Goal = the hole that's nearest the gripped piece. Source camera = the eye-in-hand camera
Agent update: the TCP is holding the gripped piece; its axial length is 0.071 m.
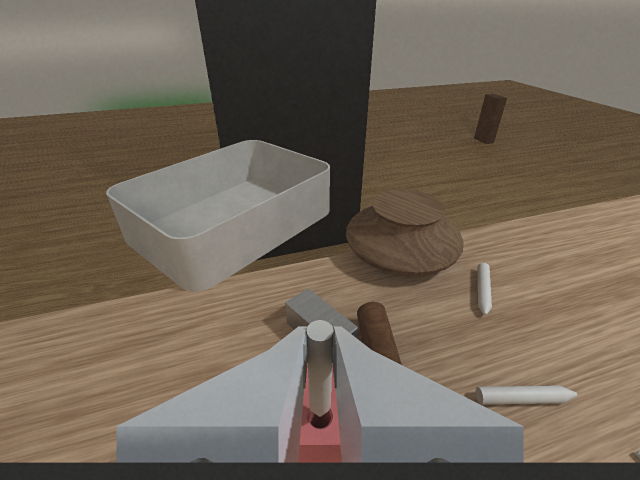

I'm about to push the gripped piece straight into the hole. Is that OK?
Yes. It's lined up and straight, so push it straight in.

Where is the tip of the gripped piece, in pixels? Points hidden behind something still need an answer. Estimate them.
[319, 414]

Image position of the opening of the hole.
[319, 416]

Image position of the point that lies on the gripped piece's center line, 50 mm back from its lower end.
[319, 359]

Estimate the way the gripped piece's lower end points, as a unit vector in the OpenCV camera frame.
[0.00, 0.81, 0.58]

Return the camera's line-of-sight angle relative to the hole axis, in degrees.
28°

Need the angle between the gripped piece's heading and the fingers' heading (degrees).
54°

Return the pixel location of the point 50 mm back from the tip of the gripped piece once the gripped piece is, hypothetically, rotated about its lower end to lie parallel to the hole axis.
[319, 359]

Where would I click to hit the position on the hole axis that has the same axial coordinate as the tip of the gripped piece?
[319, 414]

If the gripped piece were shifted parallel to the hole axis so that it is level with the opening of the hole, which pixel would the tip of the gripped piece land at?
[319, 415]
